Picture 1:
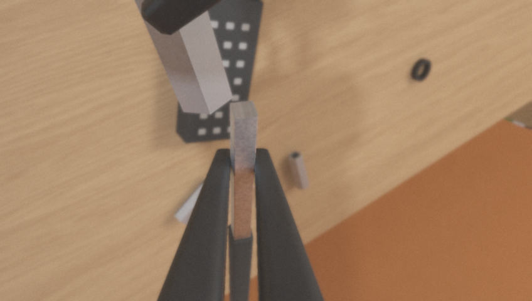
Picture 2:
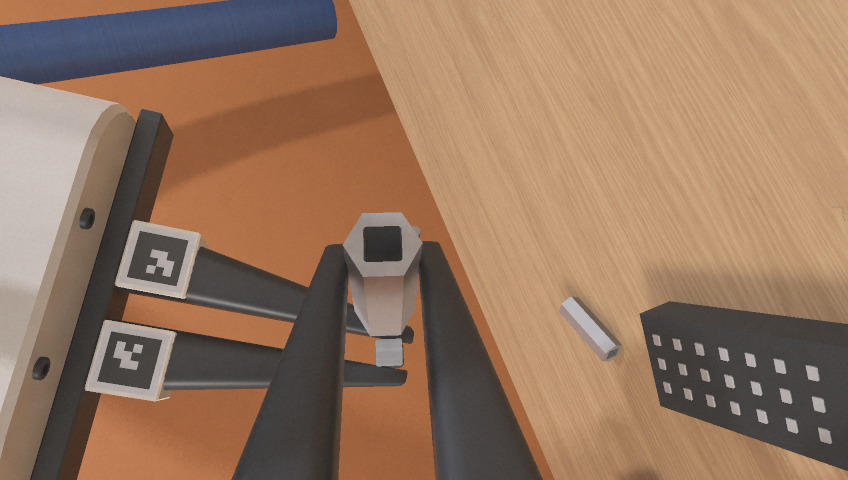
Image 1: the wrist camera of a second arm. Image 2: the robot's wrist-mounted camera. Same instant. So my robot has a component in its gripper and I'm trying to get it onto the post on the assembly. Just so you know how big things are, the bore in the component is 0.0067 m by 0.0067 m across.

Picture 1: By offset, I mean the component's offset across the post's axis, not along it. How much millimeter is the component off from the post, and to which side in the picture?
9.3 mm to the left
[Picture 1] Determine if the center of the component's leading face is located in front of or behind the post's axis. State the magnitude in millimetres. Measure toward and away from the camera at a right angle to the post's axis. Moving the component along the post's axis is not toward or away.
2.2 mm in front
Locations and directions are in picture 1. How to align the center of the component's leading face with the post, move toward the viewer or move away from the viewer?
away
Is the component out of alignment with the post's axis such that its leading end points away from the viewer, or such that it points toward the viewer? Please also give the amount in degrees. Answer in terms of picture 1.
1° away
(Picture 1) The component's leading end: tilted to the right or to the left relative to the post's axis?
right
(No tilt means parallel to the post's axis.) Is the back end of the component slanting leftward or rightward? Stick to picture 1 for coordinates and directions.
It slants leftward.
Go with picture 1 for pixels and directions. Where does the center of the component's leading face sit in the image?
[206, 96]
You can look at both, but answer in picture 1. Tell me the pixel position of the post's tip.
[243, 109]
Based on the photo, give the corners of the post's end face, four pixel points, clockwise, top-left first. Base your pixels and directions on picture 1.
[229, 103], [253, 100], [258, 116], [234, 119]
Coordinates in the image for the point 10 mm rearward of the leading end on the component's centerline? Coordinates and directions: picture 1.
[194, 63]
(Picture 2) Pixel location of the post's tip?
[389, 352]
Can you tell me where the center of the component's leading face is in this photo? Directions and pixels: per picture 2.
[384, 310]
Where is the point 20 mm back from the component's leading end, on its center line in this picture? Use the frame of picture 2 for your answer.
[383, 281]
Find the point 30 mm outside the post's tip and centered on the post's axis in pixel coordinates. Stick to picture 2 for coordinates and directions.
[387, 350]
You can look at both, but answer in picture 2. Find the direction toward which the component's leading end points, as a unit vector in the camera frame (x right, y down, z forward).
[-0.05, 0.40, 0.91]
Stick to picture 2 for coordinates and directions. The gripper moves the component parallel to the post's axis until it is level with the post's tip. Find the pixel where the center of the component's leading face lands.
[385, 312]
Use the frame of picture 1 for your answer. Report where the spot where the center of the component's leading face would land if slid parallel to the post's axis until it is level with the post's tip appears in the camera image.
[207, 115]
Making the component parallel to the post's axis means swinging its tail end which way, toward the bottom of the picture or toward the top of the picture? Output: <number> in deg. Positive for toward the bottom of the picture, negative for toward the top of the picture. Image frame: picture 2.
13
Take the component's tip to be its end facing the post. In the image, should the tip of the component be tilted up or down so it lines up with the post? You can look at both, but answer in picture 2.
up
